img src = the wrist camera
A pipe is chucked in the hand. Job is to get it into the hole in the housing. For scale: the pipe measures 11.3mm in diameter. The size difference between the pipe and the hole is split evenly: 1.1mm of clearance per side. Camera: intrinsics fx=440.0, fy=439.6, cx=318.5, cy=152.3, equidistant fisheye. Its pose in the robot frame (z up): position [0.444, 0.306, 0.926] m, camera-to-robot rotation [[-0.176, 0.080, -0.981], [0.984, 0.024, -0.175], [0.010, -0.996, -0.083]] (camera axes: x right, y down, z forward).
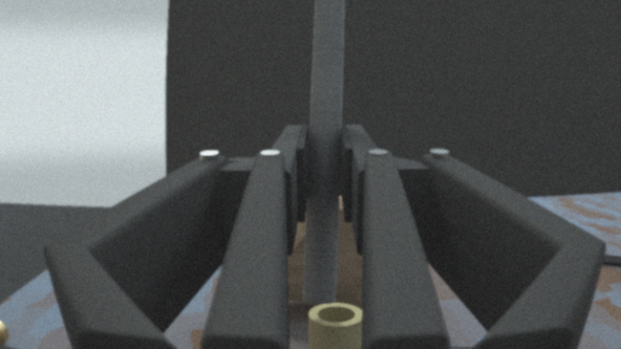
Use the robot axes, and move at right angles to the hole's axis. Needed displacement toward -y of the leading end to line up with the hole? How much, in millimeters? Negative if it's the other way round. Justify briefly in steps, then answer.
Move to the right ≈ 6.1 mm, along [-0.15, 0.99, 0.00]
Move away from the viewer ≈ 4.4 mm, along [-0.99, -0.15, 0.00]
y: 6.1 × 0.99 + 4.4 × -0.15 = 5.4 mm
Answer: -5.4

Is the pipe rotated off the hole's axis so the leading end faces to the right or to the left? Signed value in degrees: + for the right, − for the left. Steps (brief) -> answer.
Leading end at [319, 300]
50 mm back along its center line: [324, 157]
If it were straight, that would be at [320, 157]
The difference has a component of 3.2 px to the right
At about 2.98 px/mm, that's 3.2 / 2.98 = 1.1 mm
Its upper end leans asin(1.1 / 50) = 1° that way, so its leading end points to the left
Answer: -1

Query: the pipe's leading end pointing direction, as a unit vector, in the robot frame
[0.22, 0.01, -0.98]

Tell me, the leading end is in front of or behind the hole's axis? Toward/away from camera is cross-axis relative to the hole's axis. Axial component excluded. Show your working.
Leading end at [319, 300], hole at [336, 314]
Gap along the axis ≈ 7.2 mm
Pushed straight in, it lands at [319, 319]
Its miss has a component of 5.4 px toward the viewer
Scale that way ≈ 1.21 px/mm
Offset = 5.4 / 1.21 = 4.5 mm
Answer: in front

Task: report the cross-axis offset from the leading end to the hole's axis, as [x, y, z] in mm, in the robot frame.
[-5.3, 5.4, 0.0]

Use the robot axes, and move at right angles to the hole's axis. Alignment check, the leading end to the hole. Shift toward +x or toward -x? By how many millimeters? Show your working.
Move to the right ≈ 6.1 mm, along [-0.15, 0.99, 0.00]
Move away from the viewer ≈ 4.4 mm, along [-0.99, -0.15, 0.00]
x: 6.1 × -0.15 + 4.4 × -0.99 = -5.3 mm
Answer: -x, 5.3 mm

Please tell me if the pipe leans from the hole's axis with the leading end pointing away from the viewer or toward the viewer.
toward

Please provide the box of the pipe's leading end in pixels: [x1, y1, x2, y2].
[302, 297, 335, 304]

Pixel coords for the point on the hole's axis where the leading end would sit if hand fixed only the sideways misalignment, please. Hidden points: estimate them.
[336, 296]
